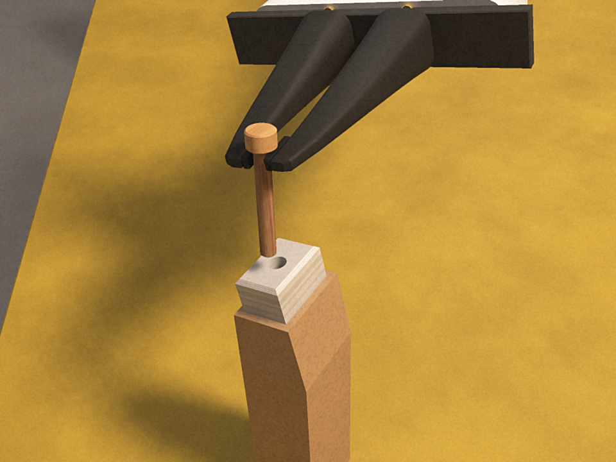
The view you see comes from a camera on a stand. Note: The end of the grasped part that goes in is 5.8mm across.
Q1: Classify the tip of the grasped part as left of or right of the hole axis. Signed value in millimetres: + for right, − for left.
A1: -2.0

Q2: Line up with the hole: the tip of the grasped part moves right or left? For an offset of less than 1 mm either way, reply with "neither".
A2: right

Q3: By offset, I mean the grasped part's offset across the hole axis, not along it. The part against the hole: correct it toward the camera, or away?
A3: away

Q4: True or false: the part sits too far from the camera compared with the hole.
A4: False
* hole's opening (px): (277, 262)
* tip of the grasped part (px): (268, 253)
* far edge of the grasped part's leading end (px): (267, 249)
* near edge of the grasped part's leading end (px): (269, 257)
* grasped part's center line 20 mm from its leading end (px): (265, 204)
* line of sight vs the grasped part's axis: 55°
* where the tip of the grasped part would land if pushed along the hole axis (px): (273, 269)
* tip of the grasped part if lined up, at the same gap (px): (272, 246)
